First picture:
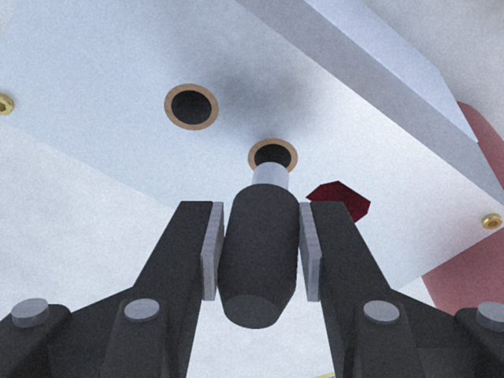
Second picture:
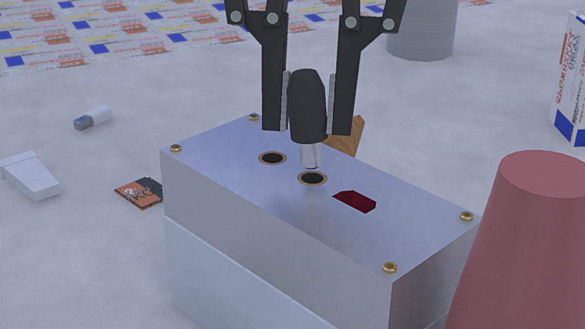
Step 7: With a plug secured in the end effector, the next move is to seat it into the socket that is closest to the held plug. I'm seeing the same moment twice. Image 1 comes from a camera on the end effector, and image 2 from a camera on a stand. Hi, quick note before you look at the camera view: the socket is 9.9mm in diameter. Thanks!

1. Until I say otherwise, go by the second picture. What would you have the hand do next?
Swing the plug's rear end 6° right and 3° to the near side, pivoting on its tip. Then slide it straight in.
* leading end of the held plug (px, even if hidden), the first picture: [271, 173]
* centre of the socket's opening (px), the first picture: [272, 158]
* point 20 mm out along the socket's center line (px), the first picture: [274, 212]
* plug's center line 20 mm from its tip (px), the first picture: [263, 228]
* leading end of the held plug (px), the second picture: [311, 166]
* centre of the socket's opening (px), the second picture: [312, 178]
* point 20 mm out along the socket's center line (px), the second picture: [313, 137]
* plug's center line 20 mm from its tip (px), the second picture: [308, 123]
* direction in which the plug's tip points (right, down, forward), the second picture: [0.08, 0.90, 0.43]
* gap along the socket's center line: 0.0060 m
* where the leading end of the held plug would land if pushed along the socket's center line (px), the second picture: [311, 178]
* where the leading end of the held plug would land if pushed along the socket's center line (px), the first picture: [271, 158]
